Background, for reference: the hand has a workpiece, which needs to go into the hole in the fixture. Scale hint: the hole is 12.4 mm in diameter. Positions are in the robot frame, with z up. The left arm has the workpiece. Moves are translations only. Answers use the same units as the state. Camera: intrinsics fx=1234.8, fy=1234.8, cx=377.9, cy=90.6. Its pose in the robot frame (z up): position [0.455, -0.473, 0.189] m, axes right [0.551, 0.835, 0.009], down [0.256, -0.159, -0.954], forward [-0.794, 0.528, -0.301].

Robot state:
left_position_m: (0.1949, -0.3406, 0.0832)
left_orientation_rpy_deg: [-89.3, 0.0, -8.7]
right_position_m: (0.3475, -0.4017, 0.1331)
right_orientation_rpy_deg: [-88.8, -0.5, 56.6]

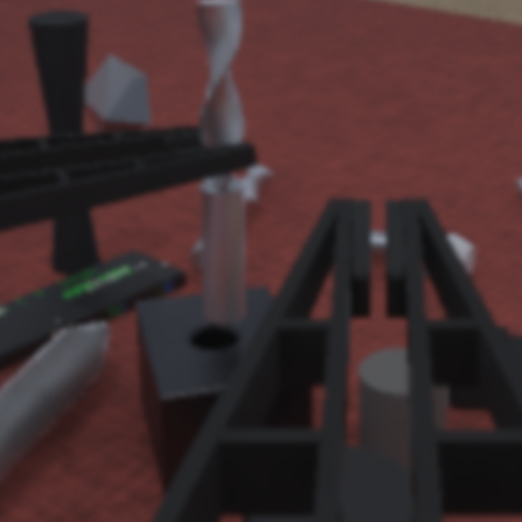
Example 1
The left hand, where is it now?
(0.1949, -0.3406, 0.0832)

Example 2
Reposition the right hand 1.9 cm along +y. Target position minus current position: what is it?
(0.0000, 0.0190, 0.0000)
